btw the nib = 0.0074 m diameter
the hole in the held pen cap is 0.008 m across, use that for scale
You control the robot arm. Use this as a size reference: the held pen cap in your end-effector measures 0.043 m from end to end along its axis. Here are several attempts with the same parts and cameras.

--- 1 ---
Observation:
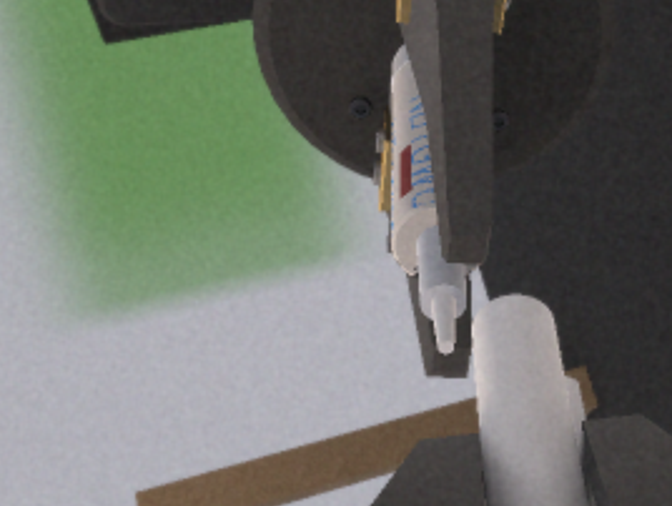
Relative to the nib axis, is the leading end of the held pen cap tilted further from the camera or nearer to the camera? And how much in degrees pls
0 deg

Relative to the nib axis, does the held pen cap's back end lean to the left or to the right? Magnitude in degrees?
0 deg
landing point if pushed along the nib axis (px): [512, 324]
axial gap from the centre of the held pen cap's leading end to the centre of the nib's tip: 0 mm

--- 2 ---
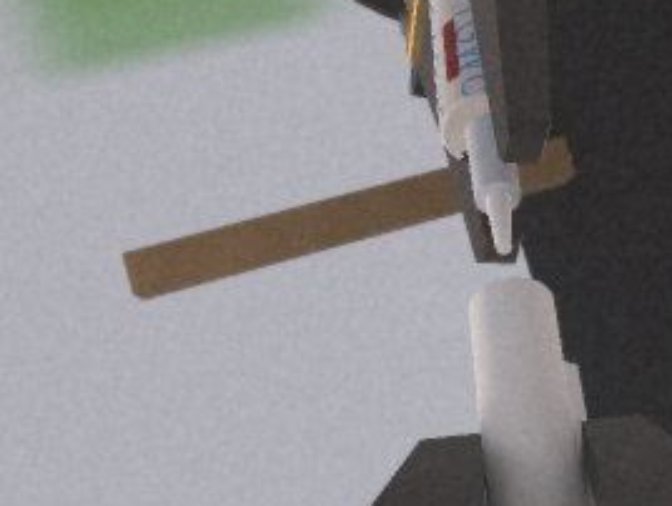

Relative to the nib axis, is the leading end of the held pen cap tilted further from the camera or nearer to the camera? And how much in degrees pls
0 deg

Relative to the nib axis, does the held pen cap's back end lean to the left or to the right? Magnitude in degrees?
0 deg
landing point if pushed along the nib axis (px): [504, 248]
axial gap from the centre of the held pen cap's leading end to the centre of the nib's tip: 10 mm

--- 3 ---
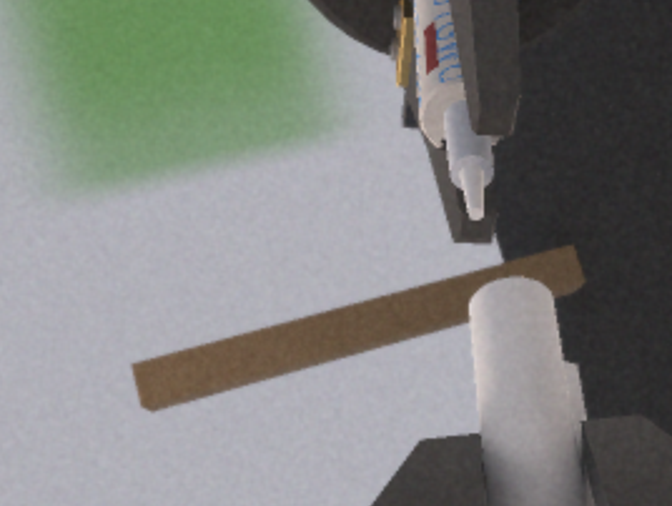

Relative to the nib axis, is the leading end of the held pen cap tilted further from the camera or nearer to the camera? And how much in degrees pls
nearer, 6 deg
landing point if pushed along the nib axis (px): [498, 211]
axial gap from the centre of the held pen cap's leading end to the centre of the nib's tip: 19 mm

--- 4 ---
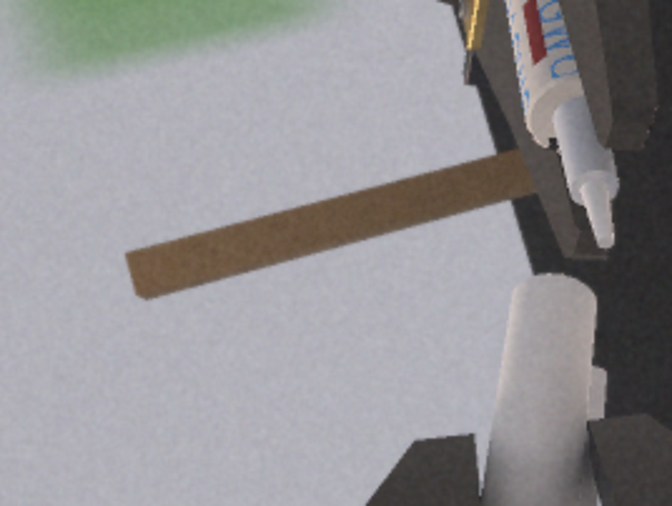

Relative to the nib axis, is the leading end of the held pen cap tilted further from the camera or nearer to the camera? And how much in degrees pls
0 deg

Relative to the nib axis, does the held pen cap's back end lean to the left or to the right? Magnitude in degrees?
left, 13 deg
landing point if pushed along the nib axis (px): [553, 291]
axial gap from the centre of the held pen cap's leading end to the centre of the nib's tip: 1 mm

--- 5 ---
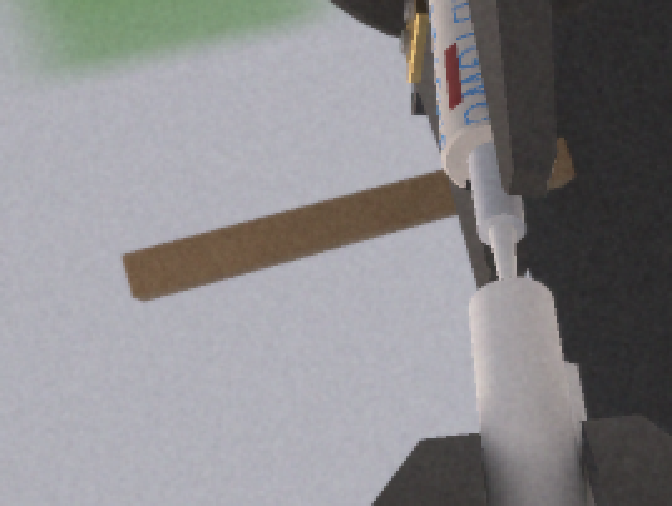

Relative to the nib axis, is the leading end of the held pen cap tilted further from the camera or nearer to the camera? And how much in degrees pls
0 deg

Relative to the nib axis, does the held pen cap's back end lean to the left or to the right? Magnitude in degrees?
0 deg
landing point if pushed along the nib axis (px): [508, 284]
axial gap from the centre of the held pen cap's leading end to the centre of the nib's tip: 3 mm

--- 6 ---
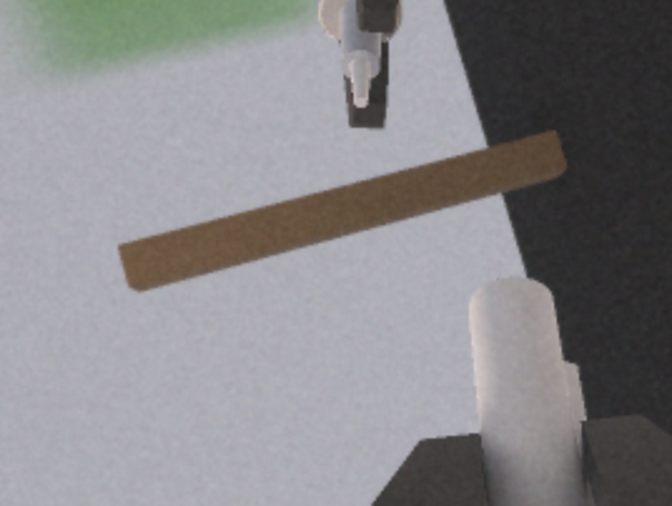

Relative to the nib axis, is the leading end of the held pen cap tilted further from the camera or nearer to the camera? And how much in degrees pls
0 deg

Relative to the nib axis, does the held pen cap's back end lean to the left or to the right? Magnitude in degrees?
0 deg
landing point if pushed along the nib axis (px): [481, 72]
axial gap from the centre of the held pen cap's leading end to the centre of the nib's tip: 50 mm

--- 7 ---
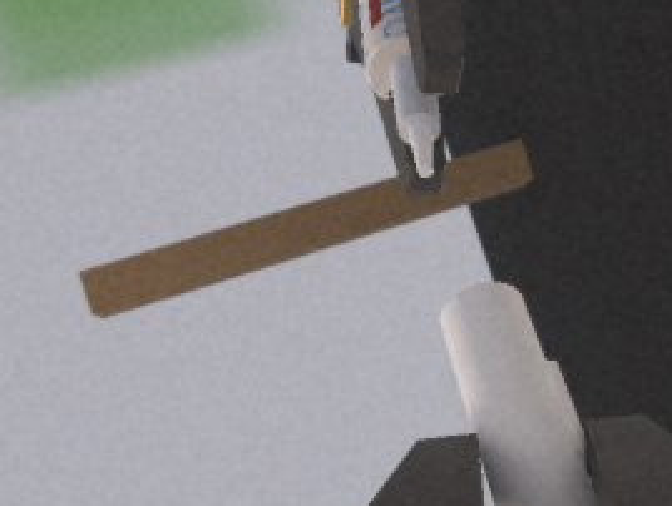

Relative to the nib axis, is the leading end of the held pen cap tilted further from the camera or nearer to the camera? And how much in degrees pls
0 deg

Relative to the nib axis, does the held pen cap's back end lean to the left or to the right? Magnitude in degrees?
right, 7 deg
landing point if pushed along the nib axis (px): [457, 167]
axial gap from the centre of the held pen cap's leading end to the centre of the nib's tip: 28 mm

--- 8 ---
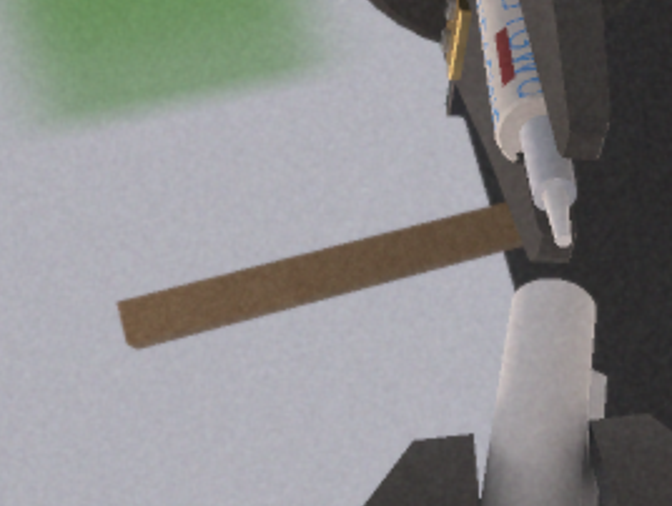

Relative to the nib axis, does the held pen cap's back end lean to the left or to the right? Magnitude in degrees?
left, 12 deg
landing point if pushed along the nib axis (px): [542, 240]
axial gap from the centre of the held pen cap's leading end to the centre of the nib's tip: 13 mm
